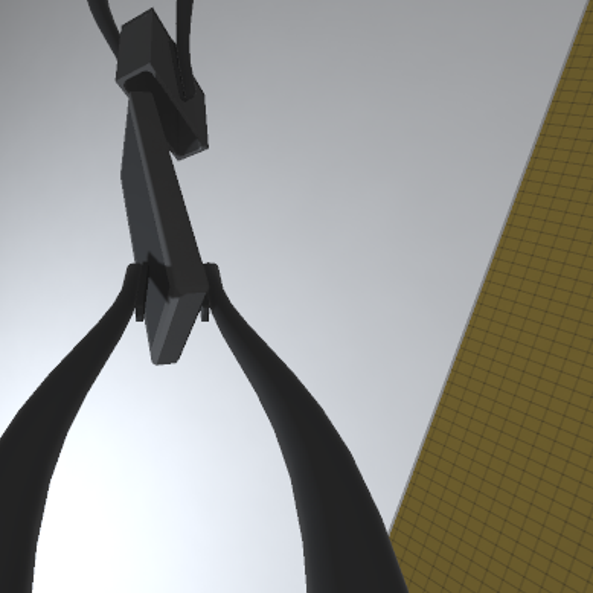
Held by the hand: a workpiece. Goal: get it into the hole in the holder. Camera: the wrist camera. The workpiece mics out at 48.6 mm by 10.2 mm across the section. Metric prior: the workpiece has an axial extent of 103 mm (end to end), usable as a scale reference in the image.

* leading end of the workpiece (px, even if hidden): [134, 137]
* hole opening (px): [165, 118]
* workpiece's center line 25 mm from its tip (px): [142, 172]
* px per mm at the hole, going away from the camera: 1.7
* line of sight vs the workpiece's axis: 36.9°
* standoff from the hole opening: 10.0 mm
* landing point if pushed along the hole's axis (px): [135, 122]
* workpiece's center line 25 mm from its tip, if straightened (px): [132, 176]
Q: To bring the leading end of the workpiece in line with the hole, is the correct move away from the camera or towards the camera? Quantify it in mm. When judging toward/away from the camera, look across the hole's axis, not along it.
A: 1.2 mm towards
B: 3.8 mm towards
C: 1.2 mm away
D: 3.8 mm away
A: B
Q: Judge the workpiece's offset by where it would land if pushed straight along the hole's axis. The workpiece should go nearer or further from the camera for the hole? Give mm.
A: Nearer, 3.8 mm.
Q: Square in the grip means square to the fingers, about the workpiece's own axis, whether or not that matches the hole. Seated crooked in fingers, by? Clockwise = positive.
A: +10.7°
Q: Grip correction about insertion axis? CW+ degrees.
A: -10.7°
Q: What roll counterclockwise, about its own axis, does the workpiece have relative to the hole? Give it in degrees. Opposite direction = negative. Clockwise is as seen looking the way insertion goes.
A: -40.7
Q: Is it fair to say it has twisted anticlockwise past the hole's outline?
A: No
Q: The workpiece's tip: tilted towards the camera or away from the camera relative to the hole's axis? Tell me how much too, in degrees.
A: 6.2° away
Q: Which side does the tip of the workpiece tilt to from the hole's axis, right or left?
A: left
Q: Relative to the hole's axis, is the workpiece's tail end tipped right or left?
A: right
